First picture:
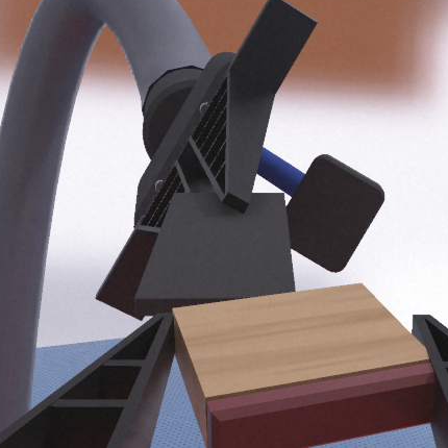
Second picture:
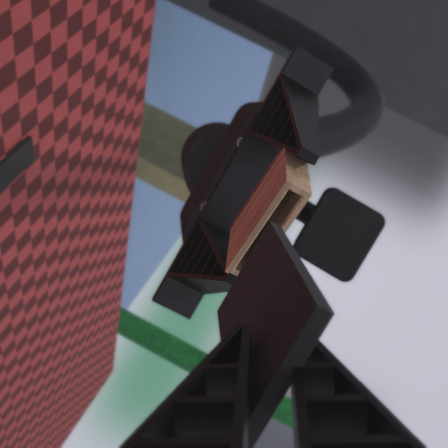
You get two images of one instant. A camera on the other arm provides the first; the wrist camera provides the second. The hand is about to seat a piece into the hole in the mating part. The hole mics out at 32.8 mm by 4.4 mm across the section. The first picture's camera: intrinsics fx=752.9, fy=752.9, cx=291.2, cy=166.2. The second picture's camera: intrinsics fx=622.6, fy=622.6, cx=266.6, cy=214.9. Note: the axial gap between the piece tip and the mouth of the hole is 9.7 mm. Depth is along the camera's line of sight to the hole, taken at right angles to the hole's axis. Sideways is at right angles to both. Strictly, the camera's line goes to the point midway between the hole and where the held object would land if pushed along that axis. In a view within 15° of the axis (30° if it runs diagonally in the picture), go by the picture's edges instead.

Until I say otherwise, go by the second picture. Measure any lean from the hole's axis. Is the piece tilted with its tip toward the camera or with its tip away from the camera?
It's tilted 14° with its tip away from the camera.
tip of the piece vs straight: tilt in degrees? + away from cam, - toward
+14°
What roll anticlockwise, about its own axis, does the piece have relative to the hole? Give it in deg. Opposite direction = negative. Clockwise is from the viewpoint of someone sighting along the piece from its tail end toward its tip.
1
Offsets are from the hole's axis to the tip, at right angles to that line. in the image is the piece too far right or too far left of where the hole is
too far left
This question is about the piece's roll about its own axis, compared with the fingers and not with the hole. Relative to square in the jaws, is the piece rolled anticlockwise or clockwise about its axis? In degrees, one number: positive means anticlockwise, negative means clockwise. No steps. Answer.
-31
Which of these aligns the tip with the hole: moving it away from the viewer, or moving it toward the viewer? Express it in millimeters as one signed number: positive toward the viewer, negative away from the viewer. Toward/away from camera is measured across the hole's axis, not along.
7
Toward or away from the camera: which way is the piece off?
Away from the camera
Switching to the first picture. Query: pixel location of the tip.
(215, 306)
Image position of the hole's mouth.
(270, 316)
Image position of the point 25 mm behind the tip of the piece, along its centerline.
(221, 260)
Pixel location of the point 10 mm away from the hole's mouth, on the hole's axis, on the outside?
(256, 295)
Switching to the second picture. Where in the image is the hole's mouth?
(267, 234)
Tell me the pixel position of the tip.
(248, 268)
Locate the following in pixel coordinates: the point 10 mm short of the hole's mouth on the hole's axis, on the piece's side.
(266, 249)
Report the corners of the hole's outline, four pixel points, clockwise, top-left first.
(289, 190), (301, 197), (246, 275), (234, 269)
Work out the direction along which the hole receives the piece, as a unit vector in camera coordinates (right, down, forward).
[0.01, -0.43, 0.90]
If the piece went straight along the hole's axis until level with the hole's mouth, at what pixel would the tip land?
(249, 253)
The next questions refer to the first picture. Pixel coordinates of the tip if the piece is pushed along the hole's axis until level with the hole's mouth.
(226, 328)
